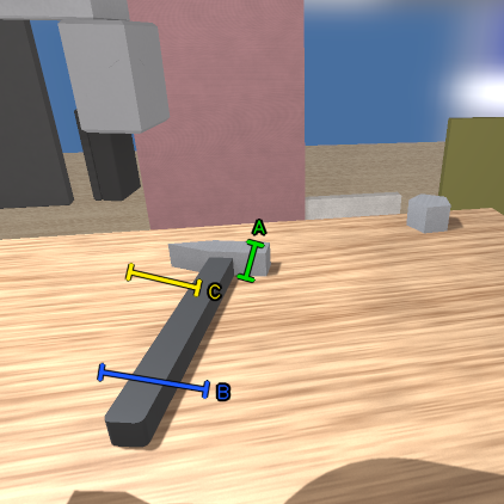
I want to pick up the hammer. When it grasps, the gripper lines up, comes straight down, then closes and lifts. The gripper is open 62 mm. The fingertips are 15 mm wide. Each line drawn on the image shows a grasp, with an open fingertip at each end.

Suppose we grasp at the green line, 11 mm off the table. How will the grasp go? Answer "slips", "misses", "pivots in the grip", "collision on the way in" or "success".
success
